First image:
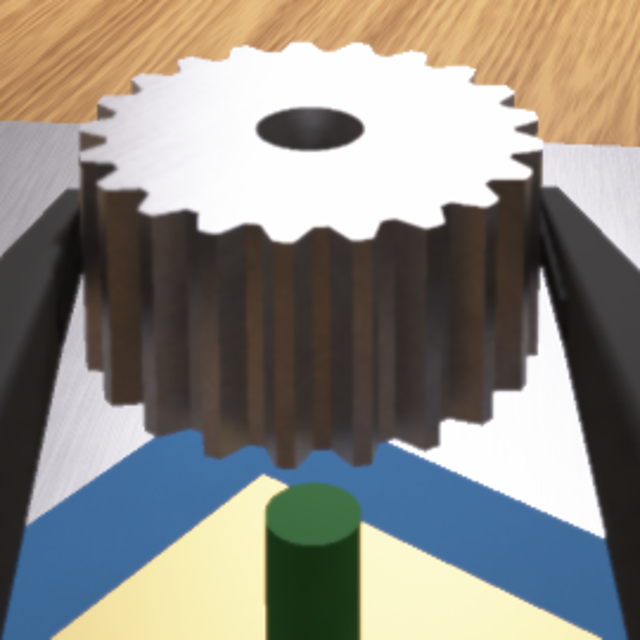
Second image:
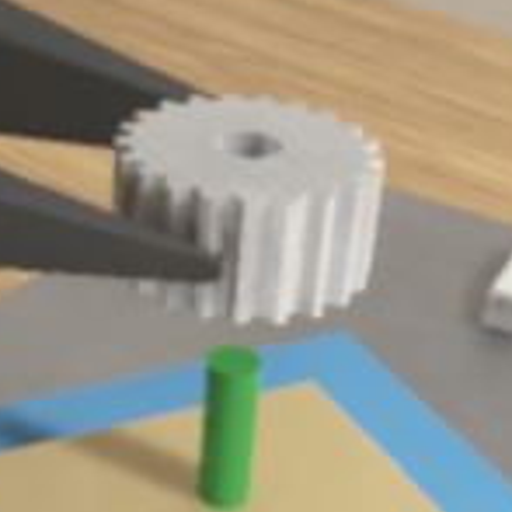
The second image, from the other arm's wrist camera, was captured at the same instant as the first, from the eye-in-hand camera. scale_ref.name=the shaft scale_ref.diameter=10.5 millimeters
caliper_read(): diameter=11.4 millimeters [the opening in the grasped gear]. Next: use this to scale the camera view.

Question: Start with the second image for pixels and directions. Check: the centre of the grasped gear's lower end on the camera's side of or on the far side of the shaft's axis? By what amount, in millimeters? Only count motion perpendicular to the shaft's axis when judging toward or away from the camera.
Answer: Far side, 0.4 mm

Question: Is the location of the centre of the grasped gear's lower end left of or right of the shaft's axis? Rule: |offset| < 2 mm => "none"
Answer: none
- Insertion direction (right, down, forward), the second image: [-0.04, 0.88, 0.48]
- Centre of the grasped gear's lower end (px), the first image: [311, 330]
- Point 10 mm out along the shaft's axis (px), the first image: [312, 428]
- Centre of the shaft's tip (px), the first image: [312, 513]
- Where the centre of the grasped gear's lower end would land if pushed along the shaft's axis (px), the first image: [312, 518]
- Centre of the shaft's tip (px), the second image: [234, 360]
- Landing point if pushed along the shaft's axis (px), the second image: [230, 358]
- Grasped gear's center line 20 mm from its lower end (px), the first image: [310, 151]
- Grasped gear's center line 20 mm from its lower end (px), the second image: [247, 157]
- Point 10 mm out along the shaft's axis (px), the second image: [238, 315]
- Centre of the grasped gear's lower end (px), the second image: [239, 257]
